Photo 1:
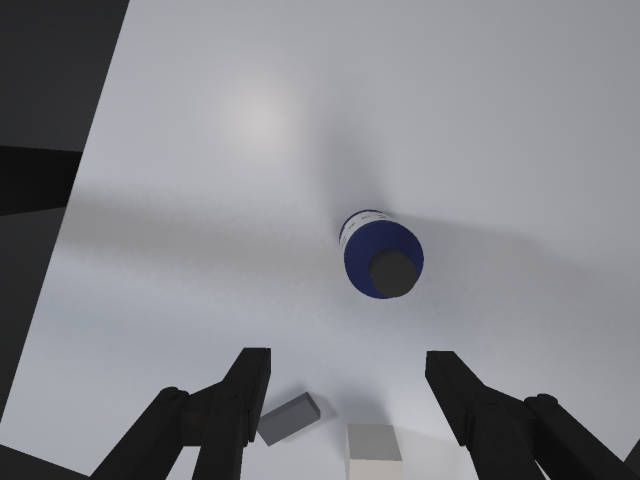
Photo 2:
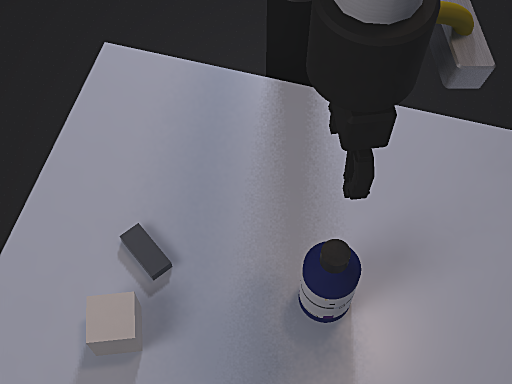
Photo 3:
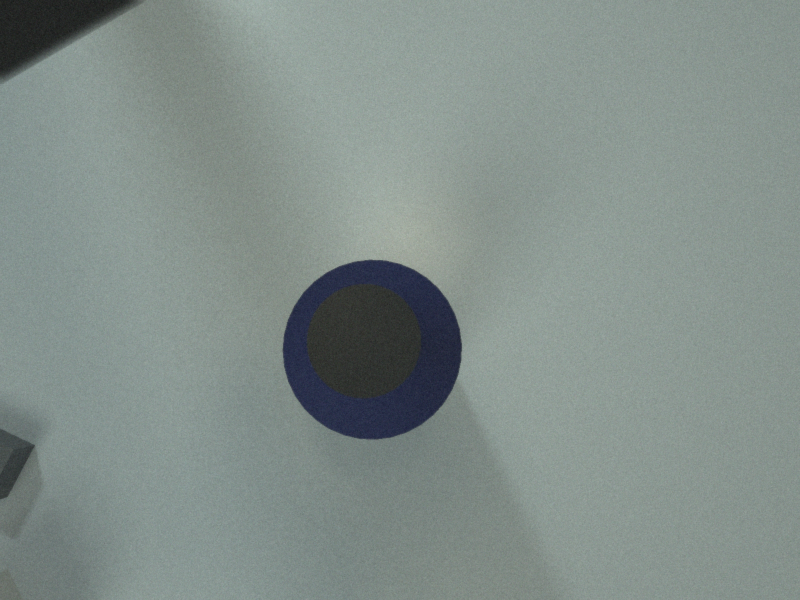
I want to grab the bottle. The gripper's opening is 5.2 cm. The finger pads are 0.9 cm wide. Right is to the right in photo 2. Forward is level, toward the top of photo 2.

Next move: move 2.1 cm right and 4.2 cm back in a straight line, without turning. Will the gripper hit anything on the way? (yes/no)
no
